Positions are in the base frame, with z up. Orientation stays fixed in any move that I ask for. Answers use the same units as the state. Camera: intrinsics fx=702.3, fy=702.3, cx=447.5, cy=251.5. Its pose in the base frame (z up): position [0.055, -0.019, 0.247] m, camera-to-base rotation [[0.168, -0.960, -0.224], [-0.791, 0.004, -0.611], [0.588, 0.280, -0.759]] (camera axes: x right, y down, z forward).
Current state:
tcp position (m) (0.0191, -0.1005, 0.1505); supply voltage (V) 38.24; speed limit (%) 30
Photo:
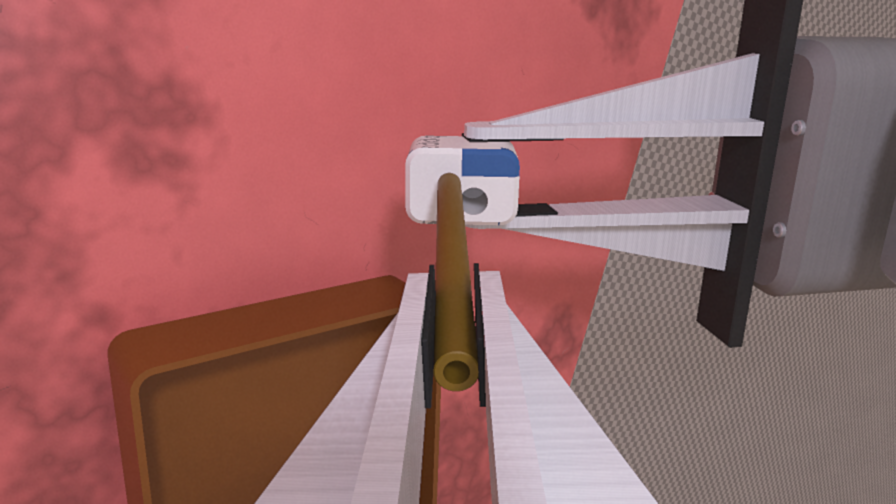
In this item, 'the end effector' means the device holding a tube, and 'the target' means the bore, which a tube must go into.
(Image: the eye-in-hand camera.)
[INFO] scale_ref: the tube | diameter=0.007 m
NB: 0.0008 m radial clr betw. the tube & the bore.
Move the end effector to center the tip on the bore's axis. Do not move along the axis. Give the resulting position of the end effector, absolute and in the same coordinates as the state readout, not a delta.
(0.0143, -0.1075, 0.1550)
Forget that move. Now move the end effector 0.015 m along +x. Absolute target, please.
(0.0341, -0.1005, 0.1505)
